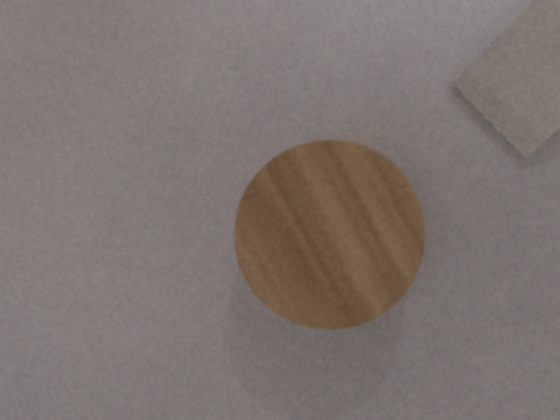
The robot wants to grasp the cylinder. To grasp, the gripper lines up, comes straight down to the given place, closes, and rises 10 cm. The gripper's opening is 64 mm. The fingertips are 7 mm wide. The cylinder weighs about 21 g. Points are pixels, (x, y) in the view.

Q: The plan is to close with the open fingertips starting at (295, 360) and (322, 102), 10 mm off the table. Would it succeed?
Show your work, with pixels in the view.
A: Way in: clear.
The fingers overlap it by 14 mm from their tips.
Width at the pads: 42 mm
Once gripped, the pads press on it about 10° from head-on.
Weight: about 21 g
Center of mass: (332, 230), 6 mm horizontally from the middle of where it's gripped
The pads can hold that.
Answer: Yes.
